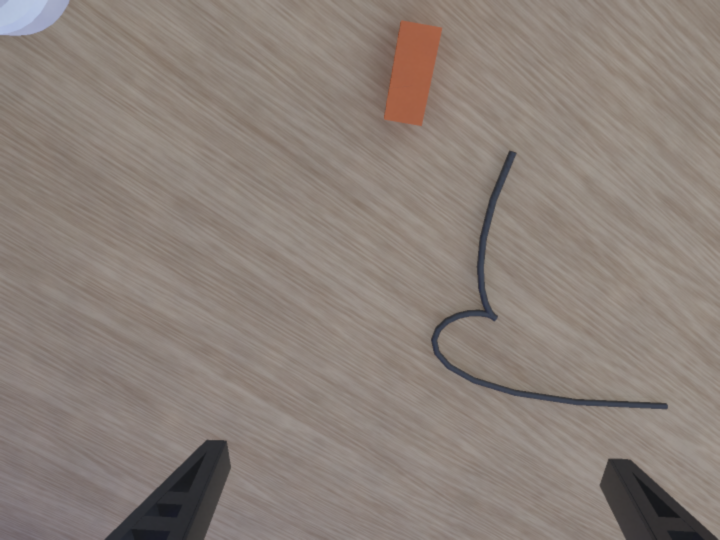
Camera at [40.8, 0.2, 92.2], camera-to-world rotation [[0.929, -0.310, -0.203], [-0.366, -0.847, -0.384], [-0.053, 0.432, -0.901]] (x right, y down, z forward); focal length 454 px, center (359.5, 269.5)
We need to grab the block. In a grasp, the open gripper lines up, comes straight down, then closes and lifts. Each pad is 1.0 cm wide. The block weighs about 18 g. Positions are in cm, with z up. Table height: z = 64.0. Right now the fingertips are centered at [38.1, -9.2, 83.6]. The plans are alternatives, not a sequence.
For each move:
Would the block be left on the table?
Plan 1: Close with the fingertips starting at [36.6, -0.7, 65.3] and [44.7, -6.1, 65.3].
No
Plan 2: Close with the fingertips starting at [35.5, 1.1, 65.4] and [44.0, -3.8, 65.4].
No
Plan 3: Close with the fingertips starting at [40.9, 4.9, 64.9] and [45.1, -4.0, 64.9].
Yes
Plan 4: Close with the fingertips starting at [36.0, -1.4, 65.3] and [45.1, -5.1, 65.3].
No
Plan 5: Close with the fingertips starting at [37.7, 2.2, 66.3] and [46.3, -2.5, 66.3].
Yes
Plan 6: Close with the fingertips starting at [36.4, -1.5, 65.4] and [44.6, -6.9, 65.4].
Yes
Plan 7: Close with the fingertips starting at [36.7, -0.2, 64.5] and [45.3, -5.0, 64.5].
No
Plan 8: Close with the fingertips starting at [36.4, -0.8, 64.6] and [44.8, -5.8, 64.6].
No
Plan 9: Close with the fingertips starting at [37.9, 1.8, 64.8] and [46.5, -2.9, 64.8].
No
